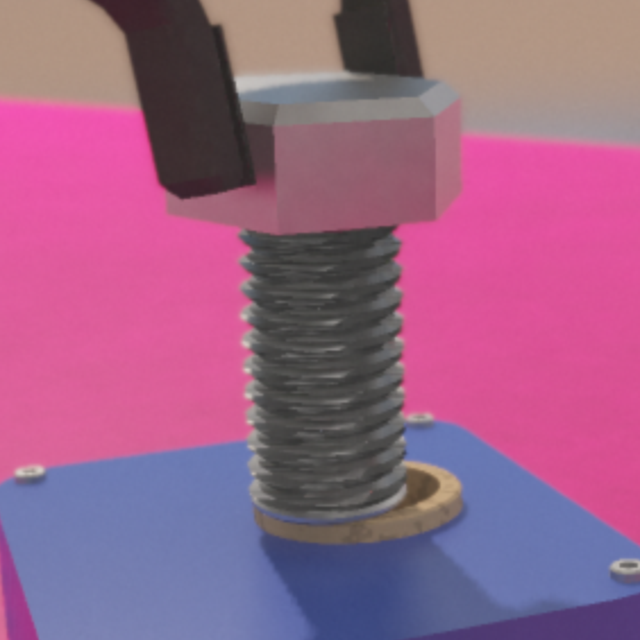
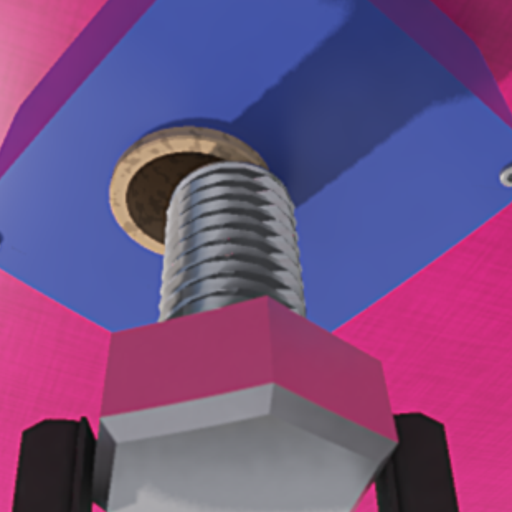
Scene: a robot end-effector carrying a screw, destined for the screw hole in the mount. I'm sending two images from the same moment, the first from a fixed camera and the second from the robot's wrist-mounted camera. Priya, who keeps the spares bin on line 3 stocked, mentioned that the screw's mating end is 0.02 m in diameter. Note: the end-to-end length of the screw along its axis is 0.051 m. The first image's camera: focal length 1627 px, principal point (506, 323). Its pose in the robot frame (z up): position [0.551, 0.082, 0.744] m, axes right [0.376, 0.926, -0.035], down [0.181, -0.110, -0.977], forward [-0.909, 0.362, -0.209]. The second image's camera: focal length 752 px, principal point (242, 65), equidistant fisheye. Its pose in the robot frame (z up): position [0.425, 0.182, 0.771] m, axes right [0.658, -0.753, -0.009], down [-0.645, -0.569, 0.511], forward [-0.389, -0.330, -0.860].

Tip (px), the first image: (329, 497)
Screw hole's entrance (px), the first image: (357, 488)
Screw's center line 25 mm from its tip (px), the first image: (322, 302)
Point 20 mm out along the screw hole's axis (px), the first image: (348, 335)
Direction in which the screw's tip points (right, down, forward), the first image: [0.00, 0.97, 0.26]
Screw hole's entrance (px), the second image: (191, 204)
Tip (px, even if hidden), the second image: (230, 208)
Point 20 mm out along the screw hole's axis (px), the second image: (182, 298)
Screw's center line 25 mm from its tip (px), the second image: (233, 325)
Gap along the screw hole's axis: 1 mm
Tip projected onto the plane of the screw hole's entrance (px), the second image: (231, 205)
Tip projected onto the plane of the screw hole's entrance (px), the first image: (329, 503)

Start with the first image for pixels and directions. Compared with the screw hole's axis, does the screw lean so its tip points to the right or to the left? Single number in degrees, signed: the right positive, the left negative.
-1

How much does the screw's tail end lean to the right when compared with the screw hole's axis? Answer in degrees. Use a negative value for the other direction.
1

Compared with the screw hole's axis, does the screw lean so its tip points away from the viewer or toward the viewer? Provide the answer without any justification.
Away

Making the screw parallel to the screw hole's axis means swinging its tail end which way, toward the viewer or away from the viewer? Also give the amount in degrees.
3° away

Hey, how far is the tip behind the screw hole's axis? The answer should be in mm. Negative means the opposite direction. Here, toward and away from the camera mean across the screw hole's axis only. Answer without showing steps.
-5

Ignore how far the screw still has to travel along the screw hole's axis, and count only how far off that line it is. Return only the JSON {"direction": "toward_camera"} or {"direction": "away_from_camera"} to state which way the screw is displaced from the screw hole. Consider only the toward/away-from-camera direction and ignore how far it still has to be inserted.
{"direction": "toward_camera"}
